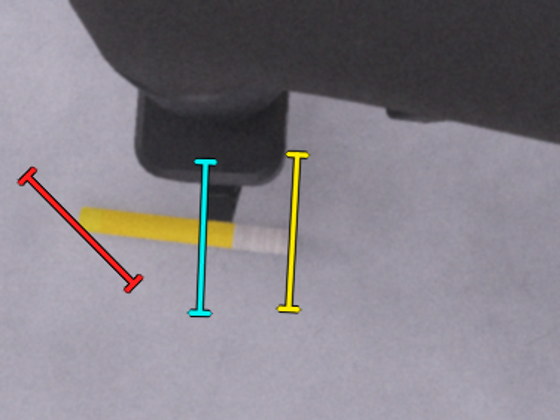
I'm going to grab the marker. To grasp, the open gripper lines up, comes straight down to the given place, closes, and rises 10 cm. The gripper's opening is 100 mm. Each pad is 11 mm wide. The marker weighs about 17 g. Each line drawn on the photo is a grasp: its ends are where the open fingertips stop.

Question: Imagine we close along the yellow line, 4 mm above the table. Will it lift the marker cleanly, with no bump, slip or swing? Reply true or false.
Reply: true
